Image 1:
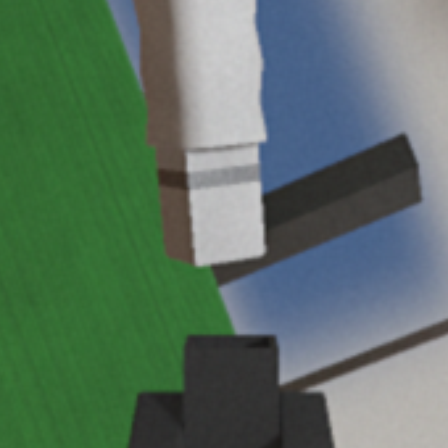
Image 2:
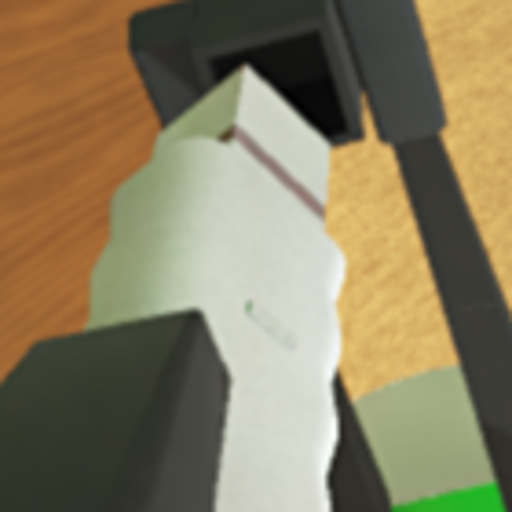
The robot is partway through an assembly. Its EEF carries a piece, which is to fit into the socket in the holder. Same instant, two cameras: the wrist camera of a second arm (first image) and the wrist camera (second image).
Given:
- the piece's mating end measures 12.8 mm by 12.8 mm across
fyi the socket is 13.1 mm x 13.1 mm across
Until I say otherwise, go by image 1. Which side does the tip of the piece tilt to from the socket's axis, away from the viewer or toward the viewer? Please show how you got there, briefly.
If it were straight, the piece would be seen about 86° from end-on
It's seen about 80° from end-on
Its tail end leans 86 - 80 = 6° toward the viewer, so its tip points away from the viewer
Answer: Away

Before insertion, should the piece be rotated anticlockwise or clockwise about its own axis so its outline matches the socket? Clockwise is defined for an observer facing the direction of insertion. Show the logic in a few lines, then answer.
Across its tip, its midline runs from (181, 261) to (245, 251)
Matched to the socket, that would run from (178, 259) to (249, 253)
So it's rolled about 26° anticlockwise
Answer: Clockwise

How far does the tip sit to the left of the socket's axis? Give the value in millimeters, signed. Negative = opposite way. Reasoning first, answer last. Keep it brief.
Tip at (214, 256), socket at (231, 341)
Gap along the axis ≈ 14.5 mm
Pushed straight in, it lands at (214, 339)
Its miss has a component of 16.7 px to the left
Scale that way ≈ 5.76 px/mm
Offset = 16.7 / 5.76 = 2.9 mm
Answer: 2.9

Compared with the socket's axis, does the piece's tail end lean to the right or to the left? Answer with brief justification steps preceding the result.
Tip at (214, 256)
30 mm back along its center line: (199, 72)
If it were straight, that would be at (213, 73)
The difference has a component of 13.8 px to the left
At about 6.11 px/mm, that's 13.8 / 6.11 = 2.3 mm
Its tail end leans asin(2.3 / 30) = 4° that way, so its tip points to the right
Answer: Left

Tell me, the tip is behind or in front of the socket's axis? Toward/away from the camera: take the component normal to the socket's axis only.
Behind

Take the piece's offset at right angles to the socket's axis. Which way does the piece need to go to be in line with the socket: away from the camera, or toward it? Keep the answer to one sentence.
It needs to go toward the camera.

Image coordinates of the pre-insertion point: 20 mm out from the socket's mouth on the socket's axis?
(231, 224)

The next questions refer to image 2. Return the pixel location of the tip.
(244, 138)

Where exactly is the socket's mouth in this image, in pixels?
(279, 96)

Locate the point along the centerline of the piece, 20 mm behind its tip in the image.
(227, 245)

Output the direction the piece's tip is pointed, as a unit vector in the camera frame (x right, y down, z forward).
[0.00, -0.57, 0.82]

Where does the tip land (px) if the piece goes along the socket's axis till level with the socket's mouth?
(249, 86)

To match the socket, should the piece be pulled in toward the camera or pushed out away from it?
Pushed out

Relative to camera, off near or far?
Near
